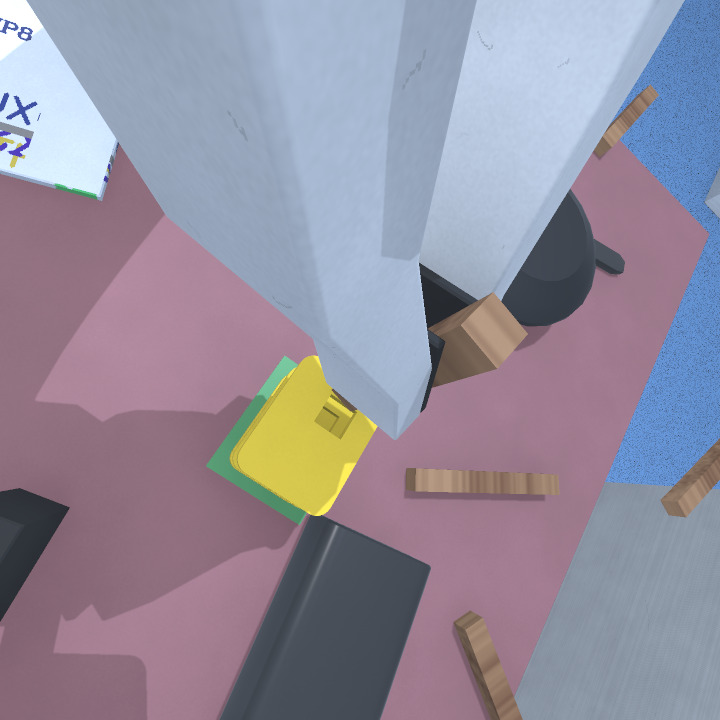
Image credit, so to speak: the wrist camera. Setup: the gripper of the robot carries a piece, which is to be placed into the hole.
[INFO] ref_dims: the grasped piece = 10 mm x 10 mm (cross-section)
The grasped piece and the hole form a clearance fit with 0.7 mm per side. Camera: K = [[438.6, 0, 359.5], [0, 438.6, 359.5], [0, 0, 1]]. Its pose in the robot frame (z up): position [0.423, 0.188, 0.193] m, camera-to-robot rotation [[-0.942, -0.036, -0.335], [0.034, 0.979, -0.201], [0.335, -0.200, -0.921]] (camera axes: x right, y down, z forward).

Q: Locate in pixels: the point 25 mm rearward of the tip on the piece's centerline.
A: [377, 379]
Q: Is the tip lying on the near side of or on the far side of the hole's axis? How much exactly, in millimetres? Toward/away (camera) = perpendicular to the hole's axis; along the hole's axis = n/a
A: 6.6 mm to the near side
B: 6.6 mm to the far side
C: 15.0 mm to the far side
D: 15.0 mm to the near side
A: B
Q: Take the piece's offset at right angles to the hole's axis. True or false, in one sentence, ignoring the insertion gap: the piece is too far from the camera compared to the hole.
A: True, it is too far from the camera.
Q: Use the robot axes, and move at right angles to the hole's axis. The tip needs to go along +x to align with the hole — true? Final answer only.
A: Yes
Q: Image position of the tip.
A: [350, 391]
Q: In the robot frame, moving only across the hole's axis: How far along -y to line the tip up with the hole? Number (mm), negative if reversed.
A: -8.3
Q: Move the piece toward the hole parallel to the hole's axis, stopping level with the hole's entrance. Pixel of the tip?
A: [346, 393]
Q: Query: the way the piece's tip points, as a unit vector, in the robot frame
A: [0.00, 0.00, -1.00]
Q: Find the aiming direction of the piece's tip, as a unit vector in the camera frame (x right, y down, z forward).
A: [-0.34, 0.20, 0.92]
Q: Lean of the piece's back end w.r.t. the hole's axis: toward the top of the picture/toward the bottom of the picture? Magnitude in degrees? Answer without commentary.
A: 0 degrees
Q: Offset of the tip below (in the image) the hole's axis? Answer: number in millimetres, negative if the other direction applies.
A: -6.5
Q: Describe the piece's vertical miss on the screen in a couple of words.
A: Too far up
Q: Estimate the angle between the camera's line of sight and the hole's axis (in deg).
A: 17
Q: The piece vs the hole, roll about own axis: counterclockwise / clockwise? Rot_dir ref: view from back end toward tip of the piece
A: Clockwise
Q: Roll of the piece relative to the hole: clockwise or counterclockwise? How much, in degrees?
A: 14 degrees clockwise
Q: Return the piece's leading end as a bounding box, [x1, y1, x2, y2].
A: [331, 371, 369, 411]
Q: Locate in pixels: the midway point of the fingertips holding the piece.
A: [403, 366]
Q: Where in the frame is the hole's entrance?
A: [335, 416]
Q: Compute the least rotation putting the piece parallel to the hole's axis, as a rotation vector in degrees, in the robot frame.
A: [0, 0, 0]
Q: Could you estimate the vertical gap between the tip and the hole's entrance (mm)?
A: 4.7
